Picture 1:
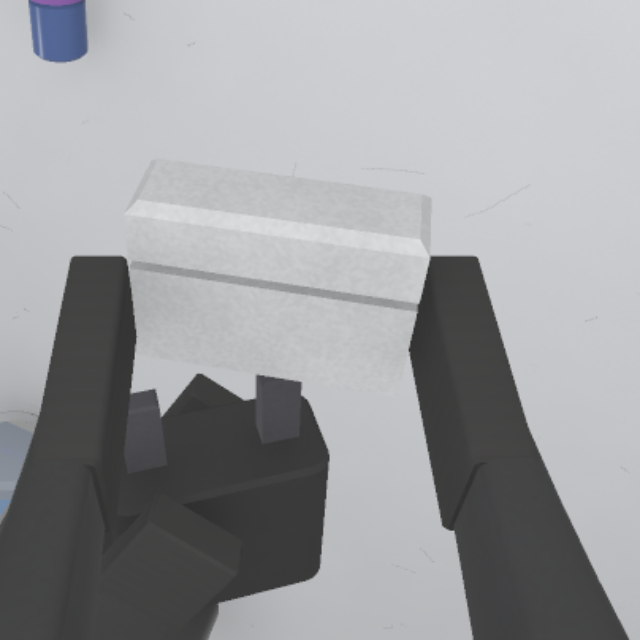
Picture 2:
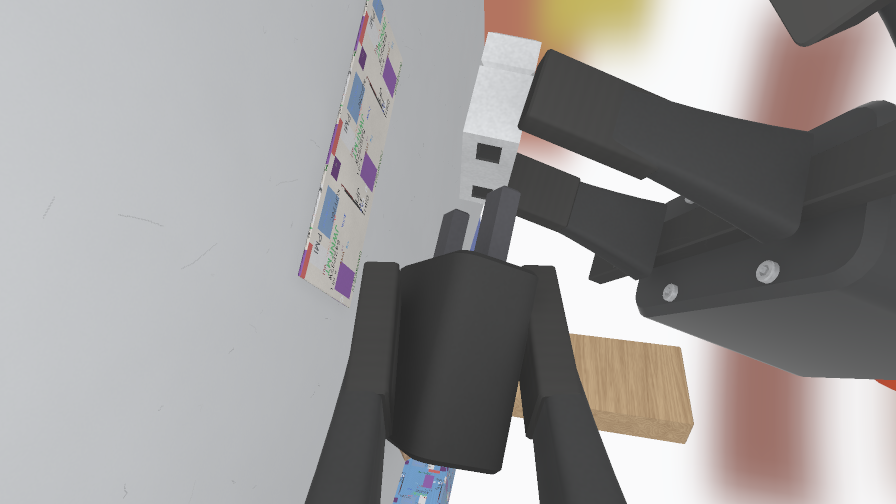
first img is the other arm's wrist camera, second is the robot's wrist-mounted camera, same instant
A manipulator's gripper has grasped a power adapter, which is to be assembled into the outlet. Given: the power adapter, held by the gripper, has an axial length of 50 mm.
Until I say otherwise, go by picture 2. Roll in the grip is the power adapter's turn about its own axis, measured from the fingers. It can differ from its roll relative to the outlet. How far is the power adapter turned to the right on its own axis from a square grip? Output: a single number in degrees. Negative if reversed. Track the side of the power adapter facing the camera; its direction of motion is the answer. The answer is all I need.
22
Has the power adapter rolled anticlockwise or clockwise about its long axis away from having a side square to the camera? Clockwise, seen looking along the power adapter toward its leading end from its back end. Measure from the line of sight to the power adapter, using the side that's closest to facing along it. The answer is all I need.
clockwise
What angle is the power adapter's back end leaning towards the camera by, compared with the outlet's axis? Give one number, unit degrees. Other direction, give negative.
-3
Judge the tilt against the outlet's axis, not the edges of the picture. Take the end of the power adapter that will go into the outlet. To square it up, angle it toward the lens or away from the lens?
Away from the lens
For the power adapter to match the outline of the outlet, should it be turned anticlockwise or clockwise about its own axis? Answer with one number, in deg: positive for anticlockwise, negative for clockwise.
25
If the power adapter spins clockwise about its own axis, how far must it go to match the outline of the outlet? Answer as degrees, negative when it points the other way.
-25
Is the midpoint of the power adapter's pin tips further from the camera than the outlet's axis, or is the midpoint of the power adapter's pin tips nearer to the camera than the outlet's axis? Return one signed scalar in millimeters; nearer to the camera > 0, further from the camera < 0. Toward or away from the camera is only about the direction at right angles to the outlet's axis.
9
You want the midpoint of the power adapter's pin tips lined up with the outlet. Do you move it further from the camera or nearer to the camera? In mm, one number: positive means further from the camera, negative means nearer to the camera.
9
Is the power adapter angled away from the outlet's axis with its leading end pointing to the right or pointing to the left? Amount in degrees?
0 degrees
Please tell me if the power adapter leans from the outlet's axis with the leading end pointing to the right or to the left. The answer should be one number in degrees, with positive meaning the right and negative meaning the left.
0
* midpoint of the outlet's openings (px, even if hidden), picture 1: (271, 344)
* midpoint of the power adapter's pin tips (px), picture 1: (208, 385)
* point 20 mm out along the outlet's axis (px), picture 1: (265, 431)
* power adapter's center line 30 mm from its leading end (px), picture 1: (216, 498)
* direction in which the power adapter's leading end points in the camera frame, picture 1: [-0.01, -0.77, -0.64]
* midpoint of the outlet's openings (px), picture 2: (484, 175)
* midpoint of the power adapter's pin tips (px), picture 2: (478, 203)
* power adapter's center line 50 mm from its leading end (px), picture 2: (423, 442)
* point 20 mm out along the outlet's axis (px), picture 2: (466, 254)
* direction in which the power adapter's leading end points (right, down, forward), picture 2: [0.23, -0.95, 0.21]
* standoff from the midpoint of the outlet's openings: 11 mm
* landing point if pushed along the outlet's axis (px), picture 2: (489, 157)
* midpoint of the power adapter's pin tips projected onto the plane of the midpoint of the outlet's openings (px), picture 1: (208, 336)
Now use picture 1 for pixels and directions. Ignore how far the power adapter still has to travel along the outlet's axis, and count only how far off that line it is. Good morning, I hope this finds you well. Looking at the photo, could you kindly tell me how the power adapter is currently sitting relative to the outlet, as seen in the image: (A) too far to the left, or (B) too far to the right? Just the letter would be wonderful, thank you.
A
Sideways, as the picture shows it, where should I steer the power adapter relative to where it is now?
Further right
